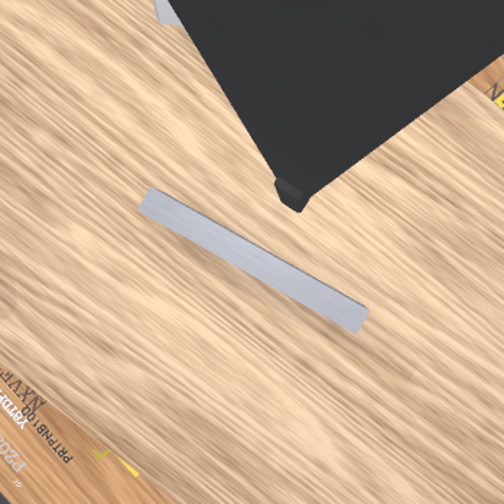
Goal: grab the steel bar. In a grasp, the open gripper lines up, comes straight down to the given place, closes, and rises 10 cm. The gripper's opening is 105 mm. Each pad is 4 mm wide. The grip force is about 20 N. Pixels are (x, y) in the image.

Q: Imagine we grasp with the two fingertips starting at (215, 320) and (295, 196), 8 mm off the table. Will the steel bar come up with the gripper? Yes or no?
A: Yes
